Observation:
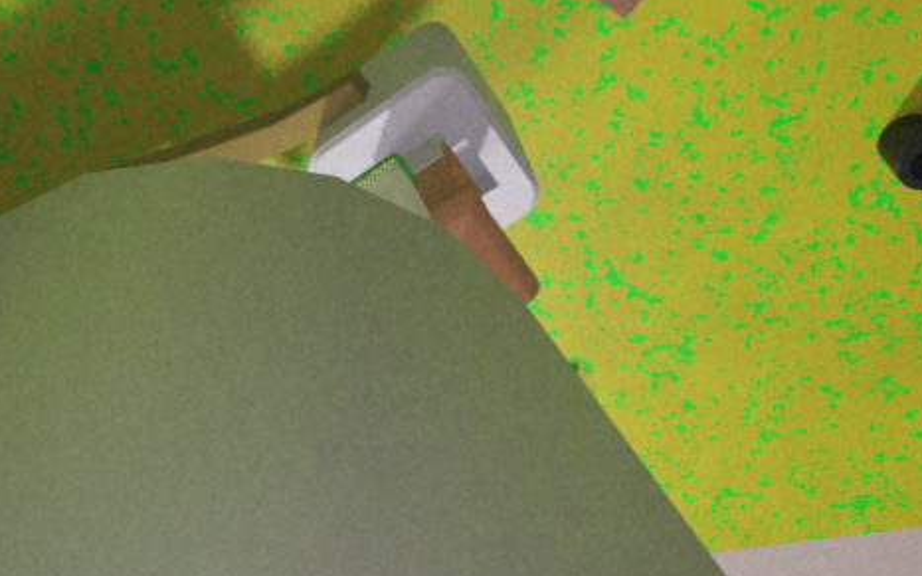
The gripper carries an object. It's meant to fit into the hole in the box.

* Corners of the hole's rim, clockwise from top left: (394,186), (466,138), (499,185), (428,230)
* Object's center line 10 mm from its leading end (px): (421,194)
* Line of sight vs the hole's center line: 22.6°
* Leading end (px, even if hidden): (420,177)
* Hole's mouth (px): (446,185)
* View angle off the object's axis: 21.8°
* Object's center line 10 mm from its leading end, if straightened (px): (421,194)

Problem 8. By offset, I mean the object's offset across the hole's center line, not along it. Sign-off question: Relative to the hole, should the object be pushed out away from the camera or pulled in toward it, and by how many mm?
Out away from the camera, 3.8 mm

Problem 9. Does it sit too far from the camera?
No.
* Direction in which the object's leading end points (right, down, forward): [-0.01, -0.44, 0.90]
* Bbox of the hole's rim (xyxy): [394, 138, 499, 230]
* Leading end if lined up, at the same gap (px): (447,189)
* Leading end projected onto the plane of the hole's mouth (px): (419,173)
